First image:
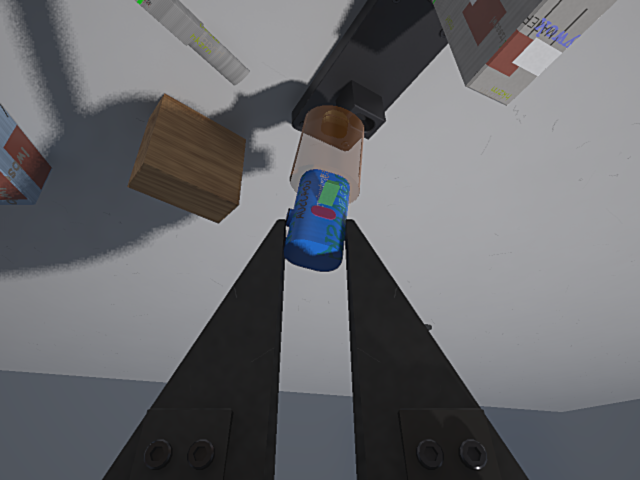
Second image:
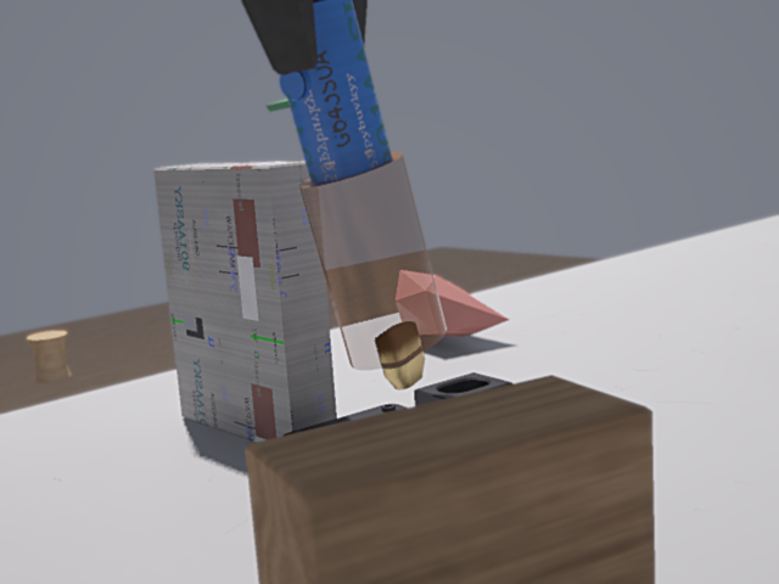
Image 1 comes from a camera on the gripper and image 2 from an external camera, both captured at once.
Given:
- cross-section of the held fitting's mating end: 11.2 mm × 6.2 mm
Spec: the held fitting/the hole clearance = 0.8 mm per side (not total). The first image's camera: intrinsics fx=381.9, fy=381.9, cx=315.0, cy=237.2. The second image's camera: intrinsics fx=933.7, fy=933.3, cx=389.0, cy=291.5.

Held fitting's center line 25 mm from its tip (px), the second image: (379, 272)

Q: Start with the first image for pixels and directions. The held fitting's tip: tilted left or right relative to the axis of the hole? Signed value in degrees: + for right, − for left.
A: 7

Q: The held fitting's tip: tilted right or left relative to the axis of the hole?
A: Right

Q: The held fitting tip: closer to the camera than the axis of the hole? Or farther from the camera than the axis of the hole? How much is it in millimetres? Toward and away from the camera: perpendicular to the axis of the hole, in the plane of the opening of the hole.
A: 10 mm closer

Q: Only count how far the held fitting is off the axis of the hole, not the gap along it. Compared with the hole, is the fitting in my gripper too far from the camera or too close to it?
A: It's too close to the camera.

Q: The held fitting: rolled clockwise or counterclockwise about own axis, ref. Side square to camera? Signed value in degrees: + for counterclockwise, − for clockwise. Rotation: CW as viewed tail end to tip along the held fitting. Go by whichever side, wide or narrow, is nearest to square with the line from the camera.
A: -9
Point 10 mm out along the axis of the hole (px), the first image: (364, 138)
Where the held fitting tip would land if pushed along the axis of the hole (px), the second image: (410, 400)
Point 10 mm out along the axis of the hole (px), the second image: (461, 341)
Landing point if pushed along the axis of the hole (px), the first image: (335, 109)
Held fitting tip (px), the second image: (408, 382)
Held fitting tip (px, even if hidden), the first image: (336, 115)

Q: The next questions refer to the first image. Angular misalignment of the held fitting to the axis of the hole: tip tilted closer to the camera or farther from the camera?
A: Farther
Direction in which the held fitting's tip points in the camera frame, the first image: [0.13, -0.75, 0.65]

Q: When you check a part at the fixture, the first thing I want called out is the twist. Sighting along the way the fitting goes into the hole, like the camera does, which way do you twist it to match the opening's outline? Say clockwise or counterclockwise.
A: clockwise

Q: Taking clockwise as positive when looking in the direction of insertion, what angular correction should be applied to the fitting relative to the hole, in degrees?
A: 17°
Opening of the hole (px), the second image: (463, 385)

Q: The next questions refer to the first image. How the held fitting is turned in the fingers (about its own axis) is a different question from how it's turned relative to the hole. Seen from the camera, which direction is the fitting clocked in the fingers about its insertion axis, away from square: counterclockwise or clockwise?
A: clockwise
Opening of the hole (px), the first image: (362, 123)

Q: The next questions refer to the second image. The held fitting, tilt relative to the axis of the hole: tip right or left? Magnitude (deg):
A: 10 deg right

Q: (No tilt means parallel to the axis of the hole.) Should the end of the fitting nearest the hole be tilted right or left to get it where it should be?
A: left

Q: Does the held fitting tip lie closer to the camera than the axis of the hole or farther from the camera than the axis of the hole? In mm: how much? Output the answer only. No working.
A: 9 mm closer

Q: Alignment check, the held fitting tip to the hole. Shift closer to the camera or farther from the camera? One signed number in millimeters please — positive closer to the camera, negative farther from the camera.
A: -9
